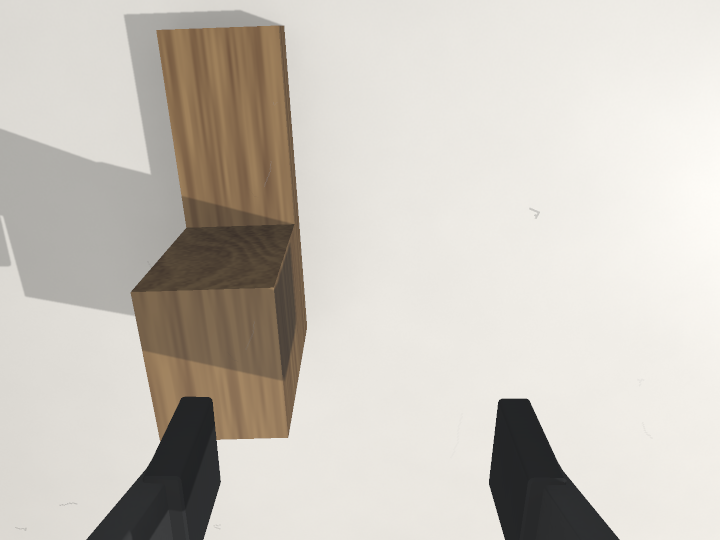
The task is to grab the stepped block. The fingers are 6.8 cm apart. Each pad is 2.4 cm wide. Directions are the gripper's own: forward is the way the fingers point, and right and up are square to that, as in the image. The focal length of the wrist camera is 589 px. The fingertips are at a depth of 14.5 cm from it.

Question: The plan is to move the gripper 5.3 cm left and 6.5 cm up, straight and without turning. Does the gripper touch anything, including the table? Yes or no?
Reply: No

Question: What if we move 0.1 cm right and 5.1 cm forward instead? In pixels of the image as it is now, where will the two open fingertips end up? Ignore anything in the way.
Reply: (254, 339) and (462, 340)

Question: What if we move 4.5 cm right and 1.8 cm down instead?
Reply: (397, 499) and (659, 500)

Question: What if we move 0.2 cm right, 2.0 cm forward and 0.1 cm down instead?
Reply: (240, 398) and (484, 399)

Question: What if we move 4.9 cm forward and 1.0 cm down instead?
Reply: (252, 370) and (458, 371)

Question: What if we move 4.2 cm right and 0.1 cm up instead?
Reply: (389, 437) and (664, 438)

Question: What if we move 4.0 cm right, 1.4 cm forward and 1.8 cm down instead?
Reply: (375, 462) and (617, 463)

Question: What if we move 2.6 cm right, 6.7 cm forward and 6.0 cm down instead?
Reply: (335, 457) and (509, 458)

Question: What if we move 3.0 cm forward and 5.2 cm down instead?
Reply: (249, 511) and (458, 512)
